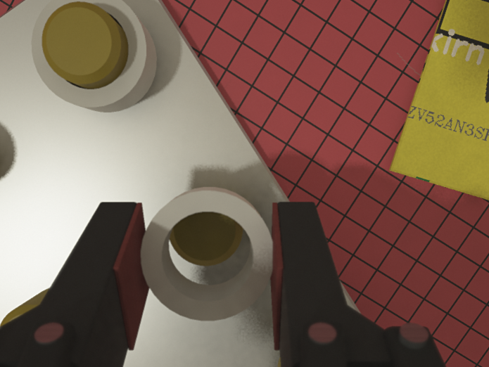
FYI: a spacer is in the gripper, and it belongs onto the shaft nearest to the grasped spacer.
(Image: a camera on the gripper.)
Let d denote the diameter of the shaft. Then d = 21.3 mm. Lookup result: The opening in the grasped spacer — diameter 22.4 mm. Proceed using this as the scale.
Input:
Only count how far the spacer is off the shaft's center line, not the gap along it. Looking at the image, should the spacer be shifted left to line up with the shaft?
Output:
Yes
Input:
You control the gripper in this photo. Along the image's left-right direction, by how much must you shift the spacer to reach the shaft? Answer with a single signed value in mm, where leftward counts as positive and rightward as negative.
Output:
+2 mm
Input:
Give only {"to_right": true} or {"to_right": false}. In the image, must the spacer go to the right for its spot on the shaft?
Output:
{"to_right": false}
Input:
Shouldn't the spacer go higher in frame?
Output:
Yes
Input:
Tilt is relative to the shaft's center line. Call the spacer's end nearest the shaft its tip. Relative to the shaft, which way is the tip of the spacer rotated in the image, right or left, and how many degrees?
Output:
Left, 2.8 degrees
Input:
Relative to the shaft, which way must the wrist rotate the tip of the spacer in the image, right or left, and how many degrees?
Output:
Right, 2.8 degrees
